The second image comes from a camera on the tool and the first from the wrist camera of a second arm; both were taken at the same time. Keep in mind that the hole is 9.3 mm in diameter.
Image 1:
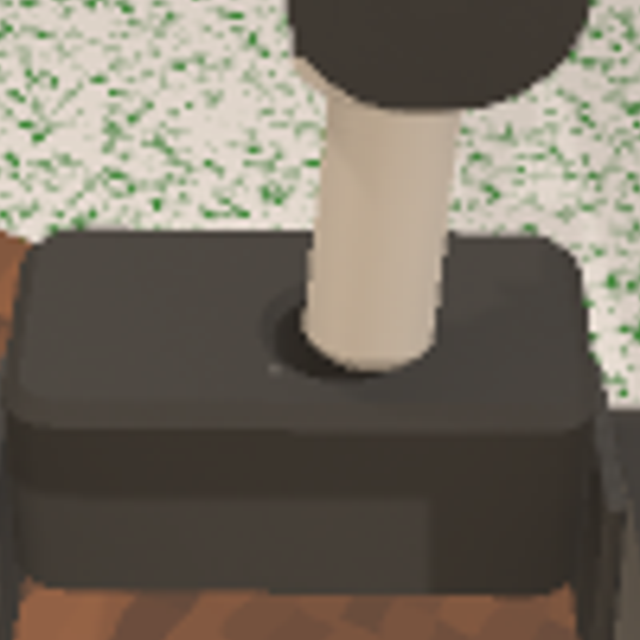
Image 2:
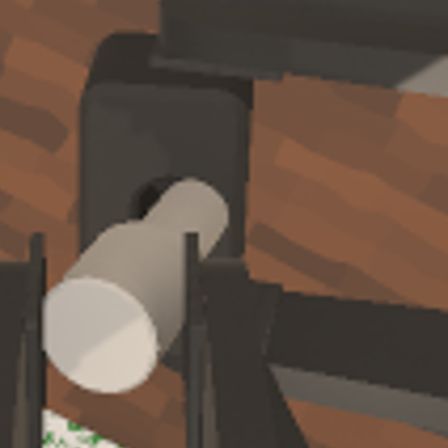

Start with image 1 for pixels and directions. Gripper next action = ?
Swing the held peg's back end 4° to the left and 14° nearer to the camera, pivoting on its tip. Move the held peg 2 mm to the left and 3 mm further from the camera. Then slide it straight in.
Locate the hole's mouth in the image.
(339, 327)
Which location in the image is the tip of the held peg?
(366, 349)
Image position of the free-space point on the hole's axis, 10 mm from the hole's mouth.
(342, 215)
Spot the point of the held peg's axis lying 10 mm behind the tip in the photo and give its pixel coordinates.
(381, 217)
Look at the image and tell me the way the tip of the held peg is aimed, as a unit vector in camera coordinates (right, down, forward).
[-0.08, 0.90, 0.42]
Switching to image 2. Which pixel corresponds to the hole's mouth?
(171, 214)
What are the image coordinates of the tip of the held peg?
(197, 208)
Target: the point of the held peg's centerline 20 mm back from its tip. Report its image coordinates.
(144, 275)
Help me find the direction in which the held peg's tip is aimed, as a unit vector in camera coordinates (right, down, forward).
[0.40, -0.35, 0.85]
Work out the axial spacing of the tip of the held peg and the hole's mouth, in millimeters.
1
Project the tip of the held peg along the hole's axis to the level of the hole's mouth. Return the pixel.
(198, 204)
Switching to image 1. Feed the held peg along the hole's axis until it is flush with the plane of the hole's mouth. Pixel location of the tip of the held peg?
(365, 360)
